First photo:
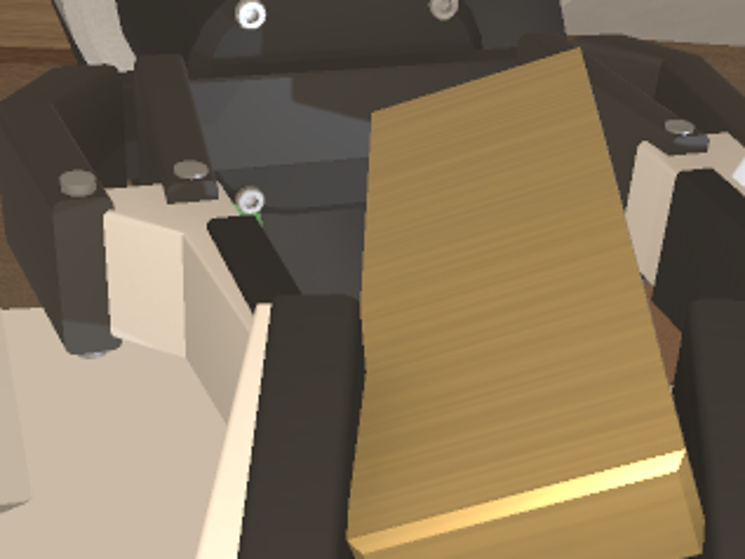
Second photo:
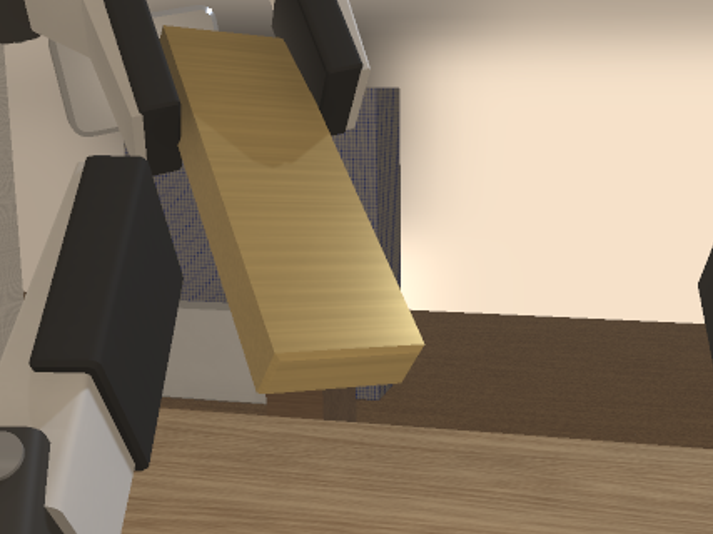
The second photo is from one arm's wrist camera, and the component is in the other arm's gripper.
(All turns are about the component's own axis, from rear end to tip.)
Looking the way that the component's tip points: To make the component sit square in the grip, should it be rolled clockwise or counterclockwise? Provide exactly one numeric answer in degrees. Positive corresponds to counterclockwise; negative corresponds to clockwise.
-18
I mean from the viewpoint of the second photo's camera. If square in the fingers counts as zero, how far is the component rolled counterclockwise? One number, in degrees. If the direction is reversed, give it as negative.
-18
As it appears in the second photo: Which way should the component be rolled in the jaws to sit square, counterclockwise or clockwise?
counterclockwise
